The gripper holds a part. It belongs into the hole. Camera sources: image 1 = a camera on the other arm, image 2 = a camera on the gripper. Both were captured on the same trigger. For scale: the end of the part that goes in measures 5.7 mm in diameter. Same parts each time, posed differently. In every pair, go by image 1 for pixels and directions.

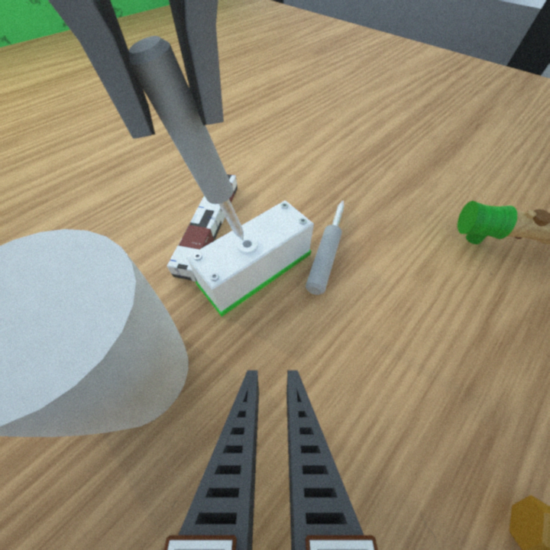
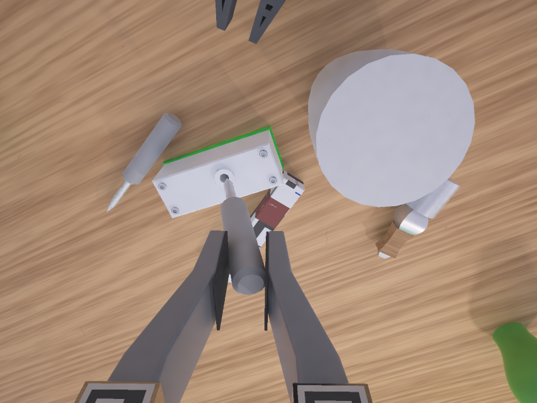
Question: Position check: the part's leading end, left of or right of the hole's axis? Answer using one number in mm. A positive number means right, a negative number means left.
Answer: -2.2
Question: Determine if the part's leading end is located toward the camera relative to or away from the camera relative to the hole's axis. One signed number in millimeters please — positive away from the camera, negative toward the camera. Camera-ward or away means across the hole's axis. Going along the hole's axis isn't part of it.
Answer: -3.8
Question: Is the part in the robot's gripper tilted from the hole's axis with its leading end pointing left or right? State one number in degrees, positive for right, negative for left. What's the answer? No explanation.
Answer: 12
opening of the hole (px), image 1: (247, 243)
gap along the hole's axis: 8.2 mm

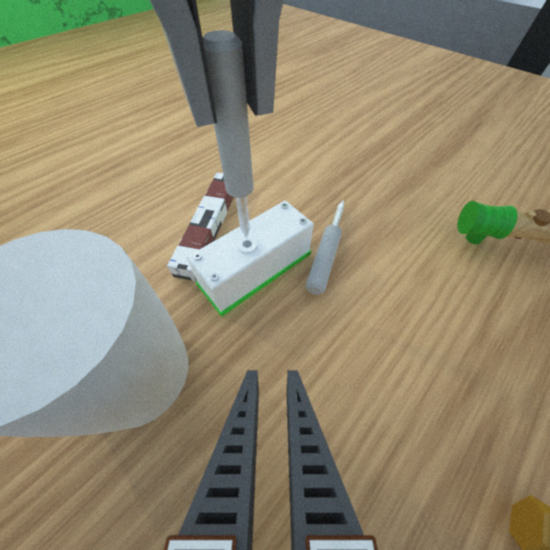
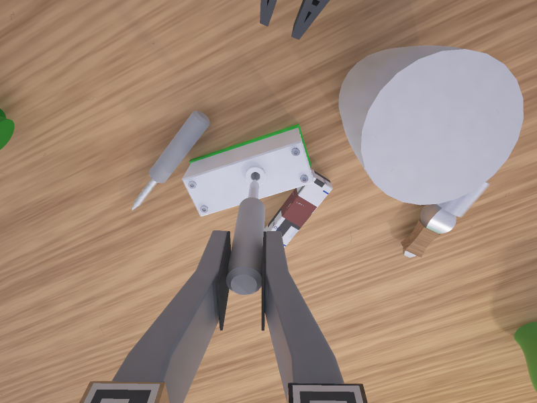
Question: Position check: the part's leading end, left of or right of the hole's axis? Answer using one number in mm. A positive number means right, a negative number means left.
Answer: 0.0
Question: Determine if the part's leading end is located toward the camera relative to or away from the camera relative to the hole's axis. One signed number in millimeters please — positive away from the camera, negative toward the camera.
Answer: 0.0
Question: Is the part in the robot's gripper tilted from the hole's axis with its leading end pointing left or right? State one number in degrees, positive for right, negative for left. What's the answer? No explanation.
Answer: 0
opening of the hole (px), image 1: (247, 243)
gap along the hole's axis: 5.5 mm

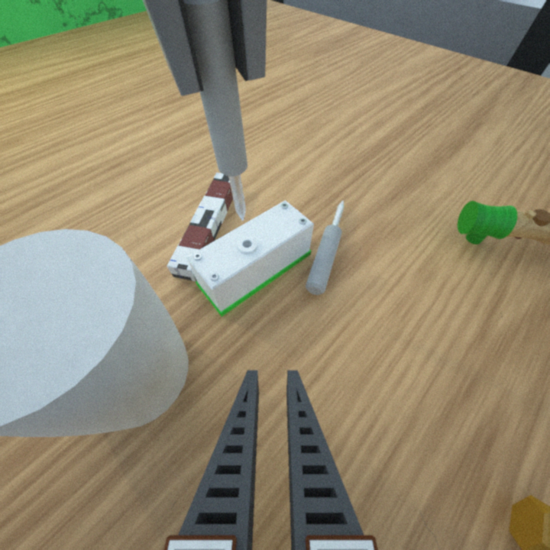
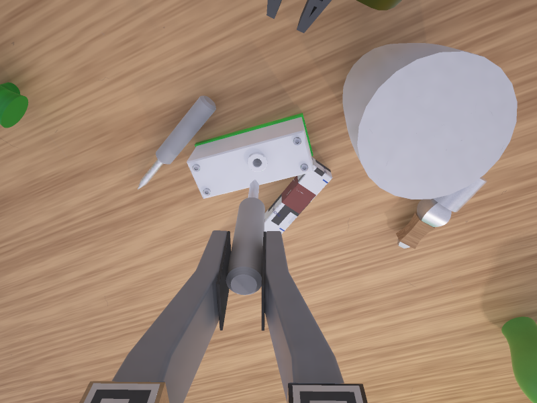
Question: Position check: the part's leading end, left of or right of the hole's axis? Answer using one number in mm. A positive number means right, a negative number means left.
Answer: -0.8
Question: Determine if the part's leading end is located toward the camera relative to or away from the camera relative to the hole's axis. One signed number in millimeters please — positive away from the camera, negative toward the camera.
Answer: 4.0
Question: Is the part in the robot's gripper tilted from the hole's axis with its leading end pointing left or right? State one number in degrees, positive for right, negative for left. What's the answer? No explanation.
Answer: 2
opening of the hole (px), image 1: (247, 243)
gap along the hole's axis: 17.0 mm
